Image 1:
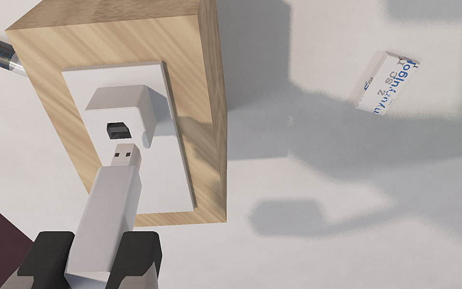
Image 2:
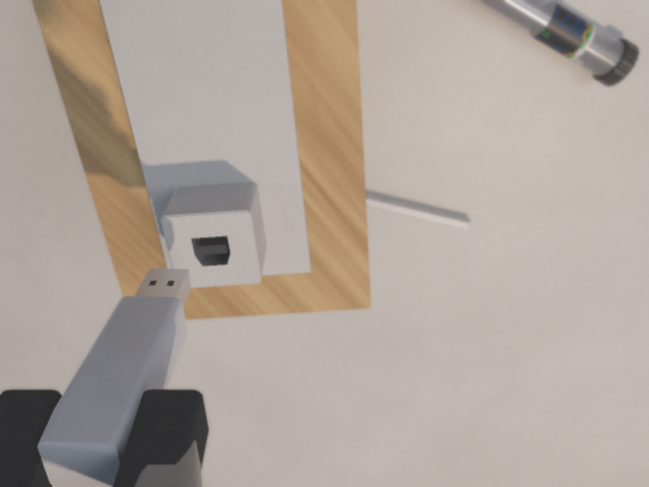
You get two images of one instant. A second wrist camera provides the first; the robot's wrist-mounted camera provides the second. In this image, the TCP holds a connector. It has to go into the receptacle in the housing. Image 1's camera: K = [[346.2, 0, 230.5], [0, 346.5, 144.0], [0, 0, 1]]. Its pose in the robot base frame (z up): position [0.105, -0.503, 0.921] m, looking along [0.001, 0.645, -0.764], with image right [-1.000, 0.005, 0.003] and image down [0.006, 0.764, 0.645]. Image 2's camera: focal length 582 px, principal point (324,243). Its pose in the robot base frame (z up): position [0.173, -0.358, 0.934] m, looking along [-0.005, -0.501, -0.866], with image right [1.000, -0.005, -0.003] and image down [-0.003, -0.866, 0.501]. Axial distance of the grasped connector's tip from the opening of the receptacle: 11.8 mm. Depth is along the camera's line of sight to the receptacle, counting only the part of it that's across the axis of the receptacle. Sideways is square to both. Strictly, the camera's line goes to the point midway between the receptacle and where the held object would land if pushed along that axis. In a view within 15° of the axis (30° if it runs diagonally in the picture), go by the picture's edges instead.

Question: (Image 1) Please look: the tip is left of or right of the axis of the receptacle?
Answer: right
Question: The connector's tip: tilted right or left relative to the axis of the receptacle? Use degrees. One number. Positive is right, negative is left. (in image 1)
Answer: -2
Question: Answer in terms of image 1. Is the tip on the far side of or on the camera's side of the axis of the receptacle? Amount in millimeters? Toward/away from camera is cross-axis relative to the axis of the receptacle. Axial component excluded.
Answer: camera's side, 3.3 mm
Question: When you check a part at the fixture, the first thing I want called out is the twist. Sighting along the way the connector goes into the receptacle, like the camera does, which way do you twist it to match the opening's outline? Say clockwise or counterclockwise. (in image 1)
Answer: counterclockwise
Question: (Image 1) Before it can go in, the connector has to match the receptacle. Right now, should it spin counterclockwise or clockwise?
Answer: counterclockwise
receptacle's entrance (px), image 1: (118,130)
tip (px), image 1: (128,151)
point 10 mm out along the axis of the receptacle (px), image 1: (110,148)
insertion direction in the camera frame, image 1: [0.00, -0.65, 0.76]
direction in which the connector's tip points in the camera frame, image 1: [-0.04, -0.65, 0.76]
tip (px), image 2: (171,282)
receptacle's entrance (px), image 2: (212,251)
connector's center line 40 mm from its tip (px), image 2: (99,430)
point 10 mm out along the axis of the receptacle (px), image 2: (204,275)
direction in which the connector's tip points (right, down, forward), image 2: [0.04, -0.49, 0.87]
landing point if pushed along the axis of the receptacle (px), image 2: (183,253)
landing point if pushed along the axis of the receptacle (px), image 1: (135,129)
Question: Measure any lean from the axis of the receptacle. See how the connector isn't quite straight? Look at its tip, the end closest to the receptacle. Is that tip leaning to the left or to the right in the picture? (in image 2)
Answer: Right
